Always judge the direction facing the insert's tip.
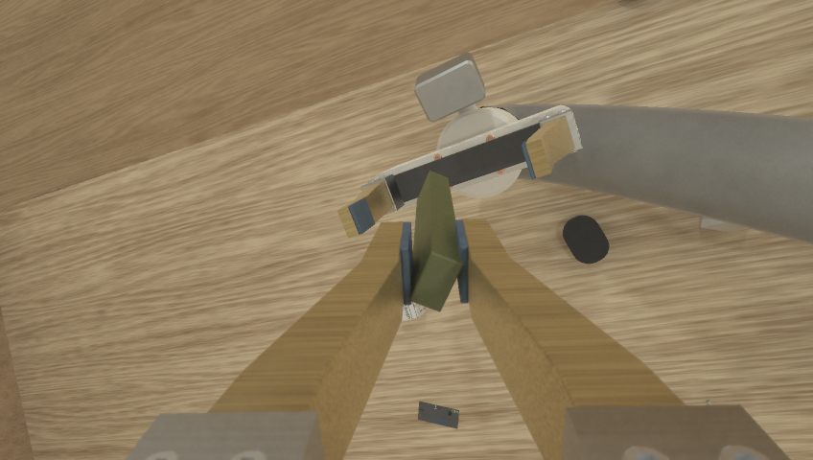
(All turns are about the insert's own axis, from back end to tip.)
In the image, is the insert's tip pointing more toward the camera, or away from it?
Away
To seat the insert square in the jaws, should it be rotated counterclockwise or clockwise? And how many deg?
Clockwise, 25 deg
